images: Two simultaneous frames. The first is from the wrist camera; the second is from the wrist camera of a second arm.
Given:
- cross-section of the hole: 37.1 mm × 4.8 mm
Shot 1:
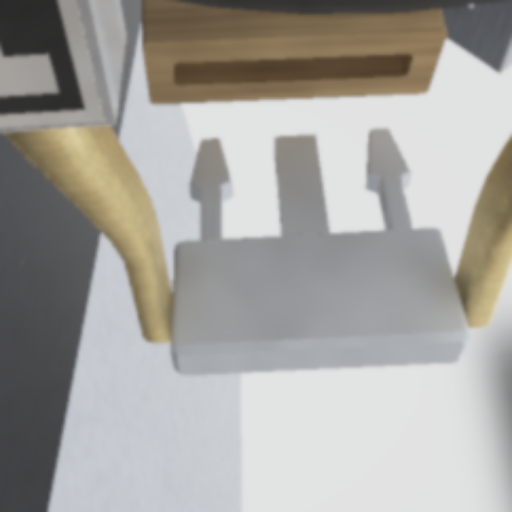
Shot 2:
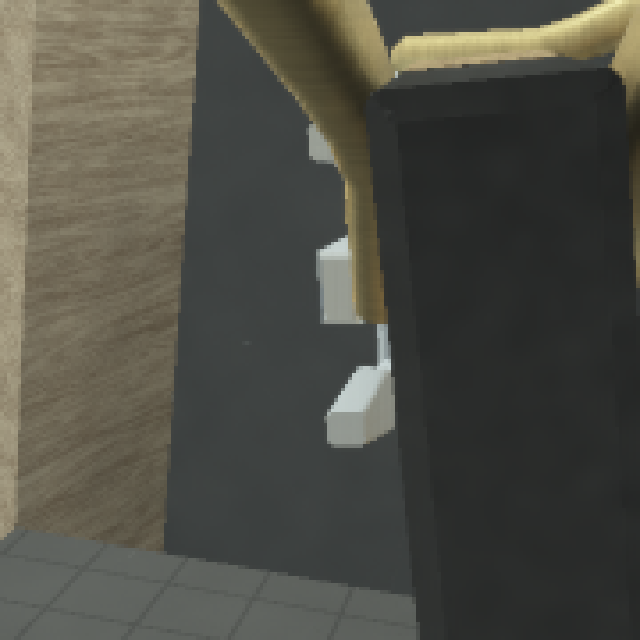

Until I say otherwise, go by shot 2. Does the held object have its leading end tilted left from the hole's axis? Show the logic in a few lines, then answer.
Leading end at (337, 288)
10 mm back along its center line: (365, 270)
If it were straight, that would be at (346, 269)
The difference has a component of 19.0 px right
At about 9.32 px/mm, that's 19.0 / 9.32 = 2.0 mm
Its rear end leans asin(2.0 / 10) = 12° that way, so its leading end points left
Answer: yes
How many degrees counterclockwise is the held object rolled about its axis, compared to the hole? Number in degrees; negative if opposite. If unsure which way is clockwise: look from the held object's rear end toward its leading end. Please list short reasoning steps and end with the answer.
Across its leading end, its midline runs from (327, 122) to (346, 446)
Matched to the hole, that would run from (320, 123) to (353, 446)
So it's rolled about 3° counterclockwise
Answer: 3
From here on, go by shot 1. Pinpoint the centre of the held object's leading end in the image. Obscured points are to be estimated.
(294, 142)
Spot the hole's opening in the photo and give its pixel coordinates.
(292, 69)
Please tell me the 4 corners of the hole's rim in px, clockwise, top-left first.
(171, 63), (414, 53), (407, 76), (174, 85)
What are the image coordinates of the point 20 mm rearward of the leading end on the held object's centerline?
(303, 224)
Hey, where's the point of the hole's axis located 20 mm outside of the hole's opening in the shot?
(303, 174)
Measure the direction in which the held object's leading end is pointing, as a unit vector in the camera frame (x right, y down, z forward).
[-0.02, -0.79, 0.62]
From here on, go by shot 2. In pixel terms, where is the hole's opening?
(498, 292)
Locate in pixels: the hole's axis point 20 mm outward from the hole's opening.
(492, 255)
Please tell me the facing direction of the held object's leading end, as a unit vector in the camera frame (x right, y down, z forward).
[-0.26, 0.19, -0.95]
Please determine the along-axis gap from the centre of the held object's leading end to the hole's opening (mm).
1.4
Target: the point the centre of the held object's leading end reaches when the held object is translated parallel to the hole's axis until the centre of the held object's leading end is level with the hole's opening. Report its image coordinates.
(336, 291)
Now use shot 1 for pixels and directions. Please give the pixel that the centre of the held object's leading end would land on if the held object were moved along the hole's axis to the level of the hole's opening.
(293, 136)
